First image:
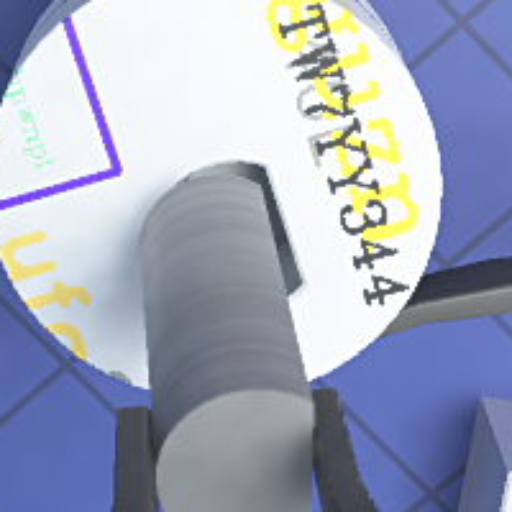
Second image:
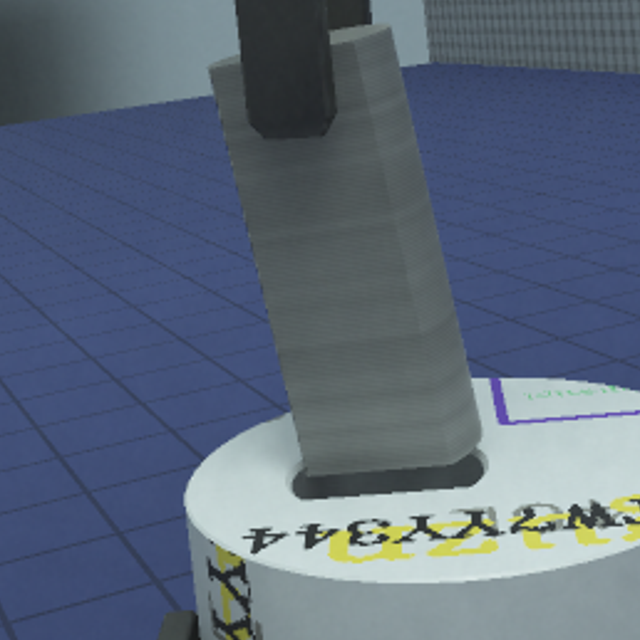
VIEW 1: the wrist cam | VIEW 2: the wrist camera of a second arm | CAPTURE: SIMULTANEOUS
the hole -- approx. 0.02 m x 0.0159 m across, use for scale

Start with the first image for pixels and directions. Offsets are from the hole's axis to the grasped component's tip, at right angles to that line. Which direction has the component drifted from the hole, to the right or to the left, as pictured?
It has drifted to the left.
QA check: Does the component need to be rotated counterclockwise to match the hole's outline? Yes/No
Yes
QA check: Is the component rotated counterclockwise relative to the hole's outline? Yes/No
No
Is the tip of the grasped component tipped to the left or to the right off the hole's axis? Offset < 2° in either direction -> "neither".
Left
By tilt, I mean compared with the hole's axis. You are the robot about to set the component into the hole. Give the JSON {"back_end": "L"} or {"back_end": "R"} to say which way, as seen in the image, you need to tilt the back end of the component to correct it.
{"back_end": "L"}
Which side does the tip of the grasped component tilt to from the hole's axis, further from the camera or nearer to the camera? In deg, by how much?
Nearer, 6°
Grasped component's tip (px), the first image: (216, 244)
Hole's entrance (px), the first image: (238, 239)
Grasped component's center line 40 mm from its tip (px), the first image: (251, 451)
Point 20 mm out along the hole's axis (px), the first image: (243, 312)
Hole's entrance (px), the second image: (386, 470)
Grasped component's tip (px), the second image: (393, 448)
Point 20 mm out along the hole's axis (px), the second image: (367, 281)
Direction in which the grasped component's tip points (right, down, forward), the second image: [0.23, 0.97, 0.11]
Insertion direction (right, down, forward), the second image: [0.10, 0.99, 0.09]
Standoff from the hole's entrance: 1.4 mm
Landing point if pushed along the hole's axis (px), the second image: (394, 460)
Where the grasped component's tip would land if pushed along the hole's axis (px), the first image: (216, 239)
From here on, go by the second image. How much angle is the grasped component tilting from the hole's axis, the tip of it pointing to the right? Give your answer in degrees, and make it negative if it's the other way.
7
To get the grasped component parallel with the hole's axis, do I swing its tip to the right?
No
